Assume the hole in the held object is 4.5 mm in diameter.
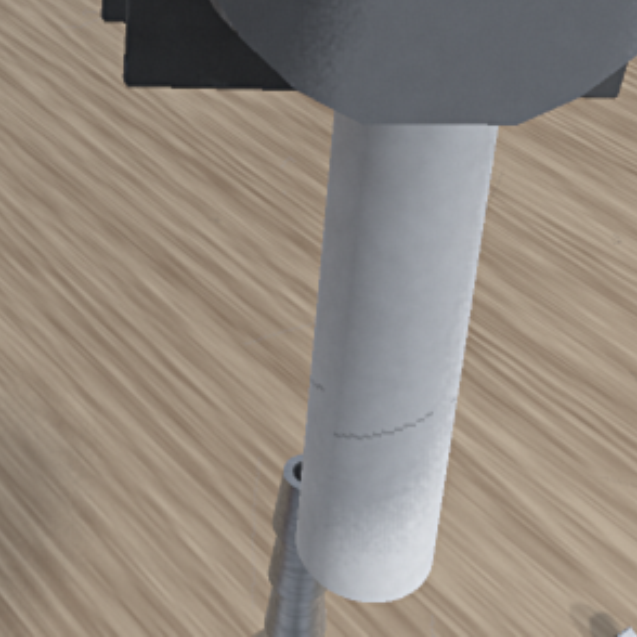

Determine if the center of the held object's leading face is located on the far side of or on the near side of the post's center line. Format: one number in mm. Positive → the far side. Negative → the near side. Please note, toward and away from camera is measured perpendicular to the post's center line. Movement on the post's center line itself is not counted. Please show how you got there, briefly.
Leading end at (363, 546), post at (309, 471)
Gap along the axis ≈ 1.5 mm
Pushed straight on, it lands at (360, 570)
Its miss has a component of 89.1 px to the near side
Scale that way ≈ 13.46 px/mm
Offset = 89.1 / 13.46 = 6.6 mm
Answer: -6.6
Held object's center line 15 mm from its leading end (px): (394, 288)
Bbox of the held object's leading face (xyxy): [295, 495, 432, 607]
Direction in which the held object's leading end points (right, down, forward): [-0.08, 0.96, 0.27]
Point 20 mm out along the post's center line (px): (337, 165)
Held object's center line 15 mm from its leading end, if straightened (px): (394, 288)
